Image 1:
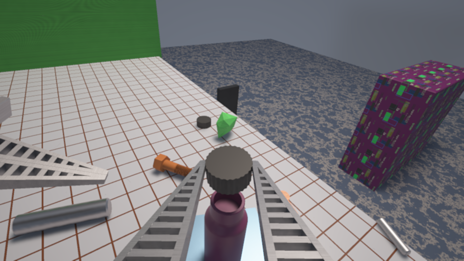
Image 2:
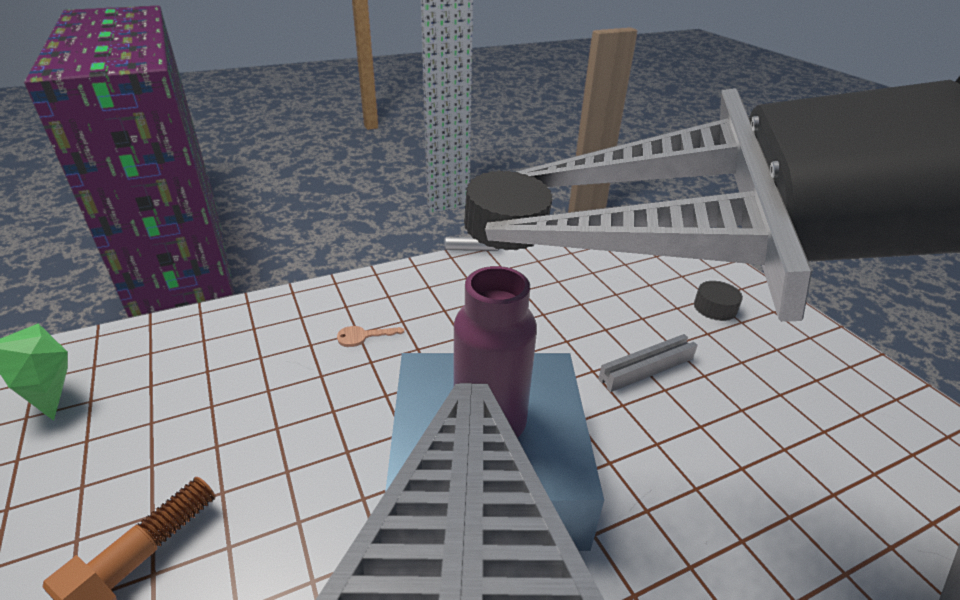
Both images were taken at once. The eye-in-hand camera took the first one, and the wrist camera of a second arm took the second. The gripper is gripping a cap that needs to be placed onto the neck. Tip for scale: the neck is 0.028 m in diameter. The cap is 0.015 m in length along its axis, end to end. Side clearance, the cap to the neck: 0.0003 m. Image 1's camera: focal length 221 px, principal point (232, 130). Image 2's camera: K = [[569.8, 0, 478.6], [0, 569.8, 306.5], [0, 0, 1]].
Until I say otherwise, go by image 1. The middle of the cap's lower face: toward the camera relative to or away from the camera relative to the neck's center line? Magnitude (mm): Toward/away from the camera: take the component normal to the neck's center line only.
1.8 mm toward
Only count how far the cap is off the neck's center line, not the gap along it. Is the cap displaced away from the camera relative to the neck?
No
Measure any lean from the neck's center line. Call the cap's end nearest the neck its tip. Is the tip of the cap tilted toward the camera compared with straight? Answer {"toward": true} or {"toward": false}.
{"toward": false}
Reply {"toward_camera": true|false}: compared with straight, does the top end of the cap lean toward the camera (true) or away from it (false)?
{"toward_camera": true}
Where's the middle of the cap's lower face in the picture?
(229, 175)
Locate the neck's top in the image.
(227, 199)
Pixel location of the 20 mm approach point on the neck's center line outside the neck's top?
(229, 182)
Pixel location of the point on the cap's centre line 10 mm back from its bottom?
(228, 166)
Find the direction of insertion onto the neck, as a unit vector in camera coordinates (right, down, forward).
[-0.07, 0.83, 0.55]
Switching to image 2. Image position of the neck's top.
(497, 283)
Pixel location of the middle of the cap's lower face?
(505, 225)
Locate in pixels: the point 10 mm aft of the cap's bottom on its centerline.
(508, 203)
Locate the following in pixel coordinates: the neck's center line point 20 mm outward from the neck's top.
(500, 242)
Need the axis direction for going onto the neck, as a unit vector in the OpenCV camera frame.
[-0.03, 0.79, 0.61]
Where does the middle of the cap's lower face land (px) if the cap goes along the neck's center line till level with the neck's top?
(501, 284)
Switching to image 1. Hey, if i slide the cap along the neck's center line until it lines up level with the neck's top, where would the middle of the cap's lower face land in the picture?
(226, 201)
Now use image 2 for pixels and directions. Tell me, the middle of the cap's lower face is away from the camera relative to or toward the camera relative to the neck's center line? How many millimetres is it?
0.9 mm toward
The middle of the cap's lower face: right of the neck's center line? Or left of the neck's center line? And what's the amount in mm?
1.6 mm right
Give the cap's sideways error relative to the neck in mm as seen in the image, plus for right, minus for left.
+1.6 mm
